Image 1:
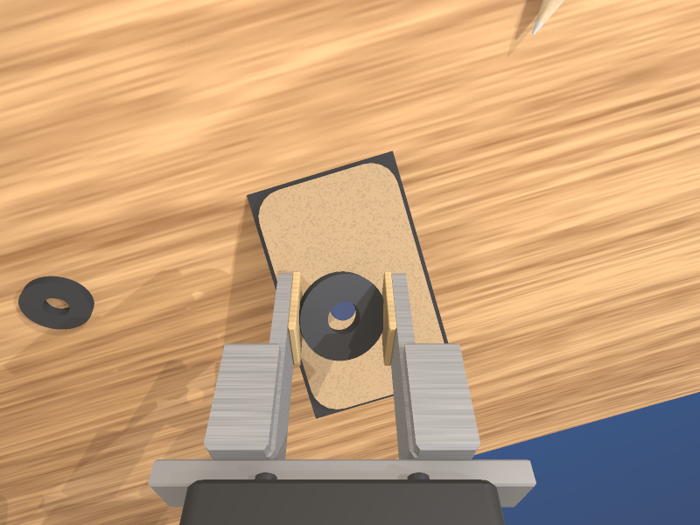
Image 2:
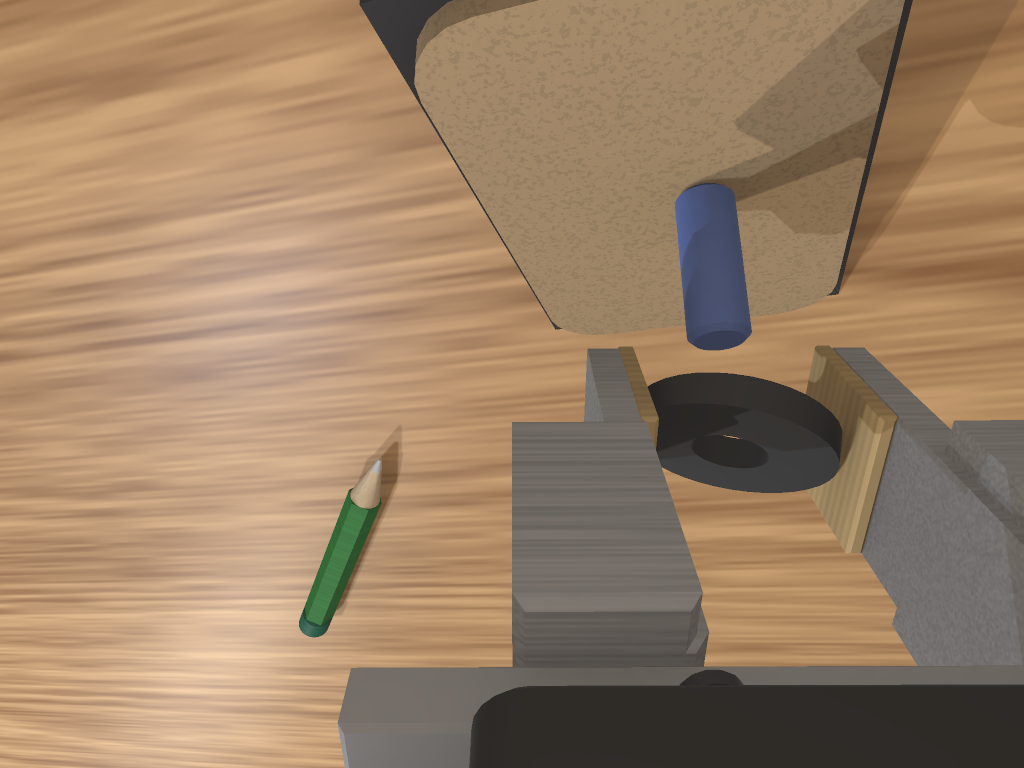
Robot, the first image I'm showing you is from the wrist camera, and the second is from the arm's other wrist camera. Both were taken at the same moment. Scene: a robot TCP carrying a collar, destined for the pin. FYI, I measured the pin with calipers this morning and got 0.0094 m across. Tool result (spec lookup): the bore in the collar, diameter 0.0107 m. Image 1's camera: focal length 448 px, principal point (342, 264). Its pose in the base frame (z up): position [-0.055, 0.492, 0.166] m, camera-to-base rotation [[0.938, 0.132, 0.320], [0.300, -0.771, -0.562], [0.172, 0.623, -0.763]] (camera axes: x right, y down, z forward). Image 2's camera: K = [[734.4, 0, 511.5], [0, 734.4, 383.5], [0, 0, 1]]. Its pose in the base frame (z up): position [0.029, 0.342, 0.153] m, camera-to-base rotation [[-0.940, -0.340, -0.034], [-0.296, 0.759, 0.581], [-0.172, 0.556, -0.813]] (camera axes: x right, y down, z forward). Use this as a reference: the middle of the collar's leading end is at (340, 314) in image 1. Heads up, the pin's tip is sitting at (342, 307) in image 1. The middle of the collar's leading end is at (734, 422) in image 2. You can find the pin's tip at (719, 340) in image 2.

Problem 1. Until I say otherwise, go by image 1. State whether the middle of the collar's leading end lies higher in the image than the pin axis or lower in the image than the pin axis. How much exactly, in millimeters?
0.0 mm
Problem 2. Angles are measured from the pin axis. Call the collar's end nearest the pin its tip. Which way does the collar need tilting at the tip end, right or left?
Right
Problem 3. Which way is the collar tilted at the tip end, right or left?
Left
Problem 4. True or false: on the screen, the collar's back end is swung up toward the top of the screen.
False
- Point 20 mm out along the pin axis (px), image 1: (342, 318)
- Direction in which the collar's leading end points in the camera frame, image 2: [0.28, -0.86, 0.42]
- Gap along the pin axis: 12.7 mm
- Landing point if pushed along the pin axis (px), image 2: (725, 340)
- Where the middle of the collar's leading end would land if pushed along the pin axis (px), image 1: (340, 307)
